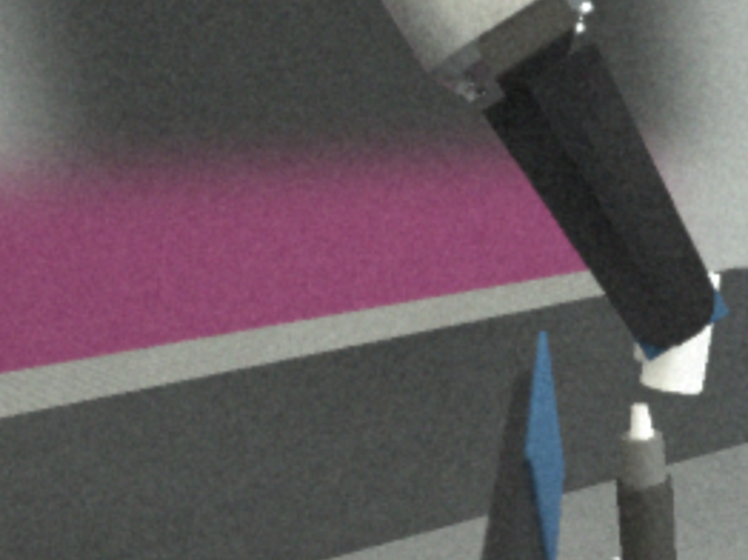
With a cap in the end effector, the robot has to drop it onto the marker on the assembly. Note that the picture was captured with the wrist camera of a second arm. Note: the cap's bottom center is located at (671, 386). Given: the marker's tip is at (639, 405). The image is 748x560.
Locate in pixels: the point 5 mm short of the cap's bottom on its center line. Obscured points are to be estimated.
(673, 367)
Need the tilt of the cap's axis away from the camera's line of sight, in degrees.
80
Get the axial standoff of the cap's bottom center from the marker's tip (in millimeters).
3.7
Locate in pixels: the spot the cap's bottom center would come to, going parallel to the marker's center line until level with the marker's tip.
(671, 400)
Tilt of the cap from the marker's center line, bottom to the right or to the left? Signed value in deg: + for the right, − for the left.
-11
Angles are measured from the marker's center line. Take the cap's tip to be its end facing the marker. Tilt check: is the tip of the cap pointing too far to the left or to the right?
left
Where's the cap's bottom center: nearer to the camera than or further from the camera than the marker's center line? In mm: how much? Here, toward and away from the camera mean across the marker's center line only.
Unclear from this view: probably between 1.0 mm further and 12.0 mm further. I'd look again from closer, or from another side.
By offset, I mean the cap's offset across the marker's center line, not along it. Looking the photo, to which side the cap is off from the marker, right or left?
Right
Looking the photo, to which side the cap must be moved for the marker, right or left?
Left
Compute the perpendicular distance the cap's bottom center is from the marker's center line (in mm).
8.9
